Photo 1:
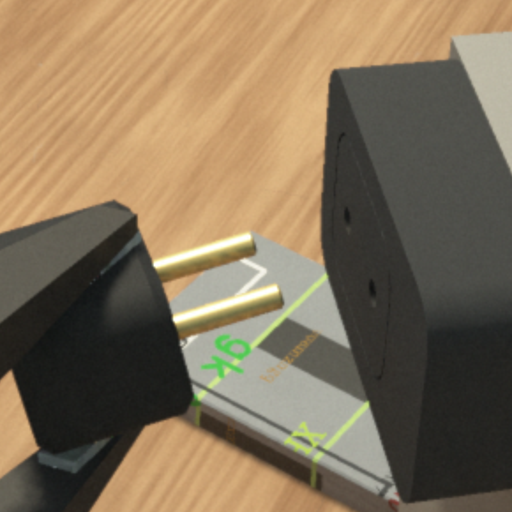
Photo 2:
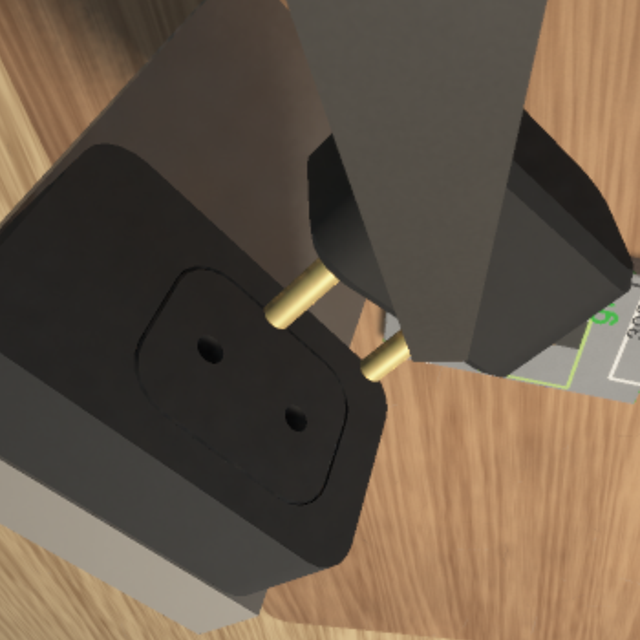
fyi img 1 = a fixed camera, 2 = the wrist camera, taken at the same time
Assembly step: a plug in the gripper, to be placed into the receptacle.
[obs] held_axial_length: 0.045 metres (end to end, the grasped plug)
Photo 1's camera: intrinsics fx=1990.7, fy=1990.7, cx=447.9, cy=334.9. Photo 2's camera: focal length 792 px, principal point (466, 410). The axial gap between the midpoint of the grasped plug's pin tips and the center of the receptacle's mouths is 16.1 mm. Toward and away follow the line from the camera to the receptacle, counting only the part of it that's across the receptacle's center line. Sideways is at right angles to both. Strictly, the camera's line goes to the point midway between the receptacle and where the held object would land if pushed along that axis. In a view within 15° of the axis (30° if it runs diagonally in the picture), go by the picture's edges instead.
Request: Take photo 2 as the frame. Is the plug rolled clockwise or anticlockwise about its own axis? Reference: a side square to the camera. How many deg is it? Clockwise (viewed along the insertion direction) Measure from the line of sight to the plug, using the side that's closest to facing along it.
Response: 34° anticlockwise
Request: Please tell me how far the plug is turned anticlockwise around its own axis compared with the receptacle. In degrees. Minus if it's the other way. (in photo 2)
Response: 13
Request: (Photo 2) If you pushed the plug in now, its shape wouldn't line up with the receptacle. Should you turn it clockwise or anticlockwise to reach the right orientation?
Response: Turn it clockwise.
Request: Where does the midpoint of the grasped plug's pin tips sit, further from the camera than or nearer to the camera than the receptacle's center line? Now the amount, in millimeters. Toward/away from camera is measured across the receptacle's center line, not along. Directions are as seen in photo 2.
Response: 1 mm further
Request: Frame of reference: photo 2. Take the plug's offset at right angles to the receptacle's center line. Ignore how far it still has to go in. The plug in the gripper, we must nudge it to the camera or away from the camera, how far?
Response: To the camera, 1 mm.
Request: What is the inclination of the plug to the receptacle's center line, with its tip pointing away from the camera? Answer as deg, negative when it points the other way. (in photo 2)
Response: -6
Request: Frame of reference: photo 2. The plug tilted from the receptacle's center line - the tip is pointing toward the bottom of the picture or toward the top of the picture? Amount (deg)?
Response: 9° down
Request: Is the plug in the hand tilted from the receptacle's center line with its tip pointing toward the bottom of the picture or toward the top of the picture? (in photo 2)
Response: down
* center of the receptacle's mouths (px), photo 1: (359, 256)
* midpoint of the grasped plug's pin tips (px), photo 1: (267, 268)
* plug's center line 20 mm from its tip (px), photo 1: (153, 303)
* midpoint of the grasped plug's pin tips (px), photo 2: (323, 346)
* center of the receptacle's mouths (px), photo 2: (254, 385)
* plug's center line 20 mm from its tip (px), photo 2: (412, 272)
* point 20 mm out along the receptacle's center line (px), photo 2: (338, 339)
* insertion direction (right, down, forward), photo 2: [-0.78, 0.34, 0.53]
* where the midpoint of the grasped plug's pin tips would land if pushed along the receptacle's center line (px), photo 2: (257, 382)
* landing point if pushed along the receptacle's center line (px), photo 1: (359, 258)
